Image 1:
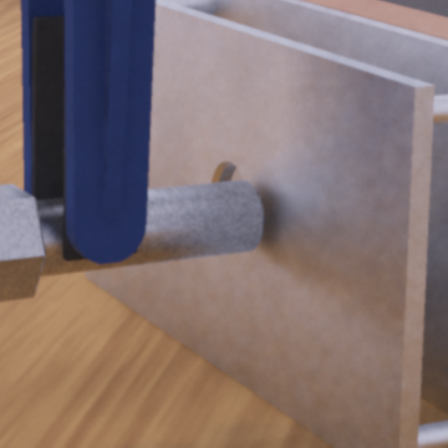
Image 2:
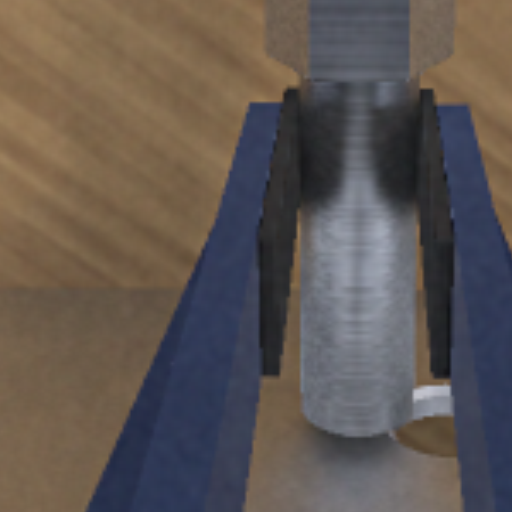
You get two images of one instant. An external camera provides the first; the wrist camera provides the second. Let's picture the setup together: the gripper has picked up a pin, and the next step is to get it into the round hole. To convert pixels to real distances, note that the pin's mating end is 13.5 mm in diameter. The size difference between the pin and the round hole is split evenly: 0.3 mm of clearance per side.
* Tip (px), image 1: [248, 215]
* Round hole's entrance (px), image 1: [229, 202]
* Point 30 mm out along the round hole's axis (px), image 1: [85, 217]
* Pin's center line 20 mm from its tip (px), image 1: [151, 226]
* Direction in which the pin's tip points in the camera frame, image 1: [0.88, -0.06, 0.47]
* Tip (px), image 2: [357, 409]
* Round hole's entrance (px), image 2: [449, 419]
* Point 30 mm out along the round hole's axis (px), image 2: [456, 190]
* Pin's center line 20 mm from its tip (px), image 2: [358, 258]
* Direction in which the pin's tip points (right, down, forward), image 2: [-0.01, 0.95, 0.32]
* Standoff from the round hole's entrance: 1.6 mm
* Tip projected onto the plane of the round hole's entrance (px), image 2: [357, 420]
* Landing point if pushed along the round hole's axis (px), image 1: [256, 214]
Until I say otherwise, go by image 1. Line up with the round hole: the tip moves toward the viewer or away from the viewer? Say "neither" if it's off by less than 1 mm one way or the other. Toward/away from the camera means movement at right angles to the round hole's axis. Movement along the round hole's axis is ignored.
Away
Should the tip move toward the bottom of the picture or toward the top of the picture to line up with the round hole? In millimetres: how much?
Up, 2.8 mm
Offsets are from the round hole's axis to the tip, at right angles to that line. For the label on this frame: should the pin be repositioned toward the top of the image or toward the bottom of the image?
Top
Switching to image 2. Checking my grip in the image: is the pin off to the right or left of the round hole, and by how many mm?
Left, 11.2 mm
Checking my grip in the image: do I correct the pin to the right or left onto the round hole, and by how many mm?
Right, 11.2 mm
